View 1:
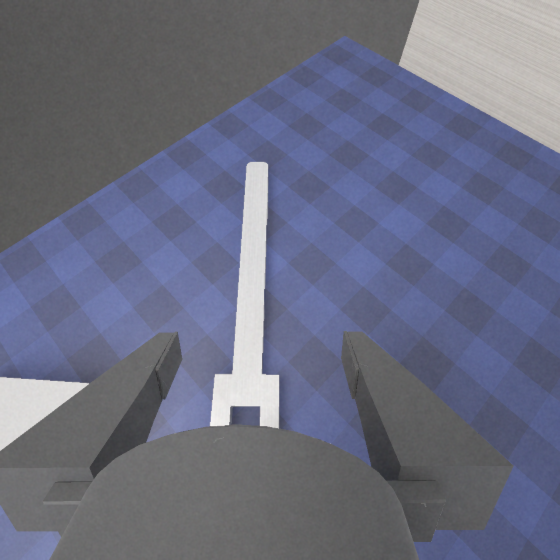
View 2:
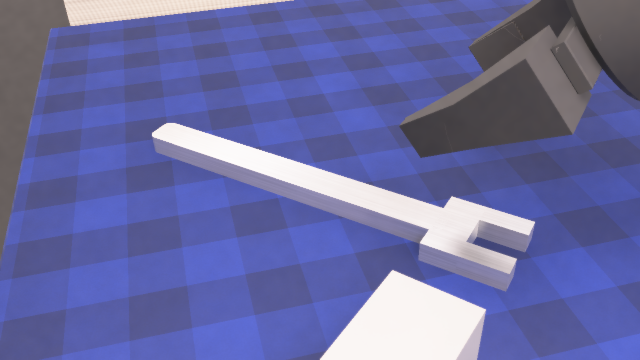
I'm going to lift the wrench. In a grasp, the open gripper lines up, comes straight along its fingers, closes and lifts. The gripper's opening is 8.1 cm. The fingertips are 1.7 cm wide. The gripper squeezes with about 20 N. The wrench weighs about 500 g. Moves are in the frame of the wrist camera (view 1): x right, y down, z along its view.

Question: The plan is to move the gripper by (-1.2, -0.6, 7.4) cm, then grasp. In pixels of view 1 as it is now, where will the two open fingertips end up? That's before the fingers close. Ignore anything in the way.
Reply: (195, 317) and (305, 316)

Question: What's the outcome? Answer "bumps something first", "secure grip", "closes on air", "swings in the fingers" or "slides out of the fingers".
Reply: secure grip

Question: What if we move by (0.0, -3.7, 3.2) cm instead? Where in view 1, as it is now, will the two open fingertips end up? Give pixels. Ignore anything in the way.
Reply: (197, 272) and (331, 272)

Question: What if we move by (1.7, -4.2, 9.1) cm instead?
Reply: (238, 268) and (341, 267)

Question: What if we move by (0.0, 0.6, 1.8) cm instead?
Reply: (190, 348) and (335, 347)

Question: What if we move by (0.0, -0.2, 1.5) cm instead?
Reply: (188, 336) and (336, 335)
